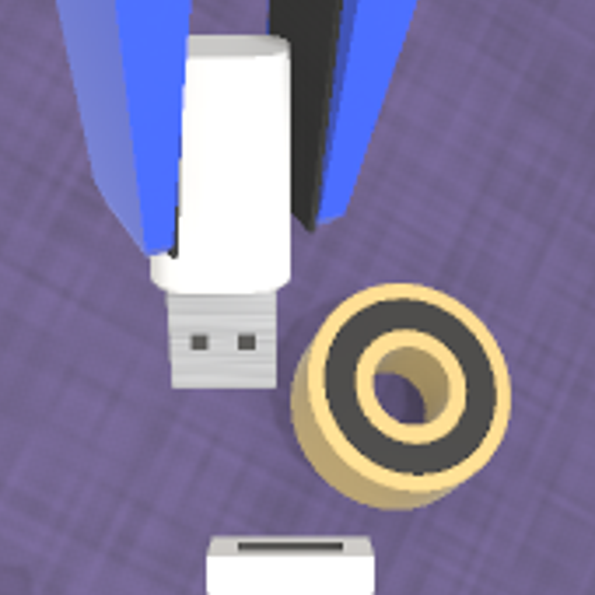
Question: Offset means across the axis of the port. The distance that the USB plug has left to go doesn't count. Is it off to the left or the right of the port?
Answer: left
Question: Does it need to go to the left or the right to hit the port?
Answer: right
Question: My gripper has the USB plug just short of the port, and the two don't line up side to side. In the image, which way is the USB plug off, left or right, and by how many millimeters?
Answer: Left, 7.6 mm
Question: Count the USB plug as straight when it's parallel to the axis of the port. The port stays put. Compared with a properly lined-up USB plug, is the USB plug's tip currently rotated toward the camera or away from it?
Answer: The tip is rotated 22° away from the camera.
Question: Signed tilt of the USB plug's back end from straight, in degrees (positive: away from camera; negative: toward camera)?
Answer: -22°
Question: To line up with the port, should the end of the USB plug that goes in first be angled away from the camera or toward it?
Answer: toward
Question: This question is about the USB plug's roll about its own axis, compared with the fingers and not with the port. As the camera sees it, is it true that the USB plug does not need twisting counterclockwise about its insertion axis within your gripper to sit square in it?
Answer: No
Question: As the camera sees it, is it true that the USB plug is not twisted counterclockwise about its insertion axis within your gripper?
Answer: Yes
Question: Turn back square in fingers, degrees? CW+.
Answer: -26°
